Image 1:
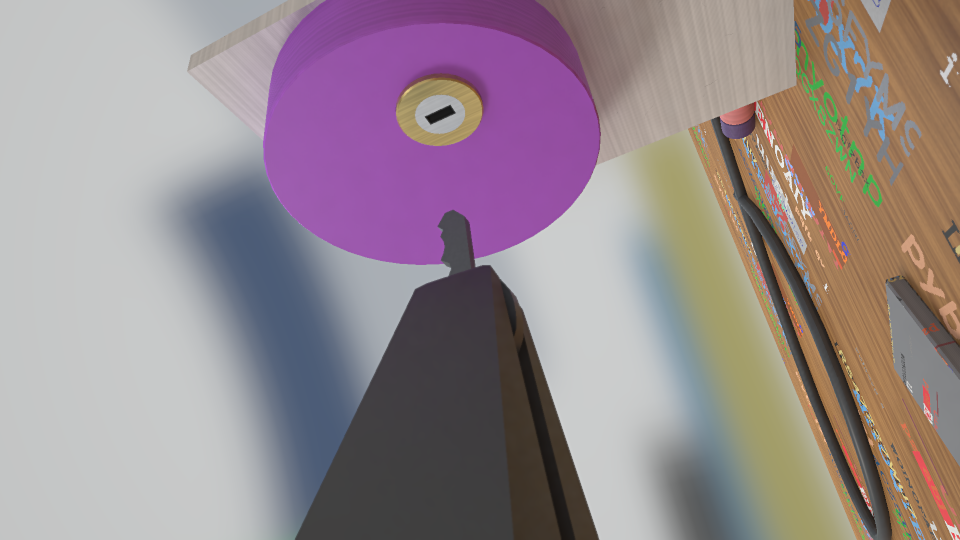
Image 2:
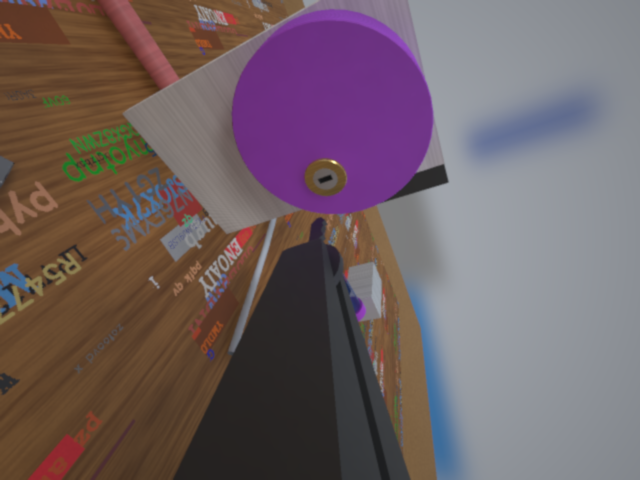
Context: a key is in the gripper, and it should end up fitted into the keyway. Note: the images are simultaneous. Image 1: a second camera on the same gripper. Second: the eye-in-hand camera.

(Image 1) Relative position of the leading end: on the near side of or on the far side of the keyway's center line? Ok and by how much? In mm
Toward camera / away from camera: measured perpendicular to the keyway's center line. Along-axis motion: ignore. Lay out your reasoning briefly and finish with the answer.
Image 1: leading end at [451, 214], keyway at [440, 114]
Image 2: leading end at [320, 219], keyway at [325, 179]
Let g be the gap along the axis, d the offset away from image 1's camera, and s the offset to the right in image 1
s ≈ -0.1 mm
In image 1 it looks 22.4 mm out along the axis: 0.66 g + 0.75 d = 22.4
In image 2 it looks 18.3 mm out along the axis: 0.55 g - 0.83 d + 0.11 s = 18.3
Solving: g = 33.7 mm, d = 0.2 mm
Final answer: 0.2 mm to the far side

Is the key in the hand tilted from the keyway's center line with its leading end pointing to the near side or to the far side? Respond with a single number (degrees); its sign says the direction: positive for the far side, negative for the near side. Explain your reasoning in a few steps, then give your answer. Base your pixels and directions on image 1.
Leading end at [451, 214]
10 mm back along its center line: [455, 249]
If it were straight, that would be at [455, 249]
The difference has a component of 0.1 px to the near side
At about 2.68 px/mm, that's 0.1 / 2.68 = 0.0 mm
Its rear end leans asin(0.0 / 10) = 0° that way
Final answer: 0
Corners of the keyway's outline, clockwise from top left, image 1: [424, 116], [450, 104], [456, 113], [430, 124]
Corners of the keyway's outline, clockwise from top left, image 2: [317, 179], [330, 174], [333, 179], [320, 183]
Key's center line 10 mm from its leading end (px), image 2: [318, 234]
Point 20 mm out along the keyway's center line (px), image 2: [322, 201]
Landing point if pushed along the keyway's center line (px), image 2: [325, 178]
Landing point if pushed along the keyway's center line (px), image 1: [439, 115]
